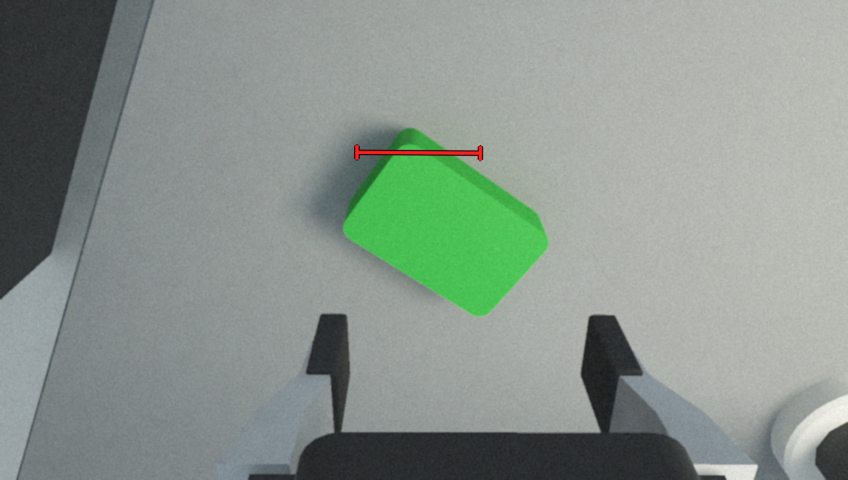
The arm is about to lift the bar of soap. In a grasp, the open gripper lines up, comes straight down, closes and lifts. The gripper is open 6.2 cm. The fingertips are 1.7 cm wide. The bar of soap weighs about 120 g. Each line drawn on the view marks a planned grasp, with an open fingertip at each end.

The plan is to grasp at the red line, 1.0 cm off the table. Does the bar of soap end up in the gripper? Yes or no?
No
